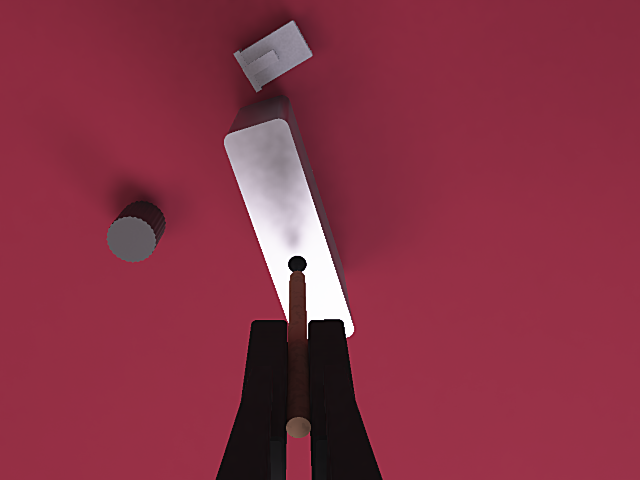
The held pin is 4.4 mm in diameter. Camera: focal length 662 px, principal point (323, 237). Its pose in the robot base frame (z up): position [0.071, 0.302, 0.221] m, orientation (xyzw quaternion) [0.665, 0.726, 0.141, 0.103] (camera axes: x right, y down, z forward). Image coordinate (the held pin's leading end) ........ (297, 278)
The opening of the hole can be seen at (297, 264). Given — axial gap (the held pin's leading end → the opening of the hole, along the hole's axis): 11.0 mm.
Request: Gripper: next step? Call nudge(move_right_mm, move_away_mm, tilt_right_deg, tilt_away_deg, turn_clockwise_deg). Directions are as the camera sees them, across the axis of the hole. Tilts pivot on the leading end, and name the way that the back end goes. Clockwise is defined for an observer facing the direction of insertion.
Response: nudge(0.0, 0.5, 0, 0, 0)

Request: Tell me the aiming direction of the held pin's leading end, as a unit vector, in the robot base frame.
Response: [0.00, 0.00, -1.00]

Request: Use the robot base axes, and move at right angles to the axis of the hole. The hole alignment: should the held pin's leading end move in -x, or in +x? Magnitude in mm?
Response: 0.5 mm +x

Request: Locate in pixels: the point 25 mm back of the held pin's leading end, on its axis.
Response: (297, 320)

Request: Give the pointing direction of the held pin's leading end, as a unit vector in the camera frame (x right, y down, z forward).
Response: [-0.04, -0.34, 0.94]

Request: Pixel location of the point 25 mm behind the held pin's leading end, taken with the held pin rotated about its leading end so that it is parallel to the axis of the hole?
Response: (297, 320)

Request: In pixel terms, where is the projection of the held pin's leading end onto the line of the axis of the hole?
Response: (297, 279)

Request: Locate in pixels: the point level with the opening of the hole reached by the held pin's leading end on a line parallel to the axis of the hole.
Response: (297, 262)

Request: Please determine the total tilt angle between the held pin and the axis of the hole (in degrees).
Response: 0
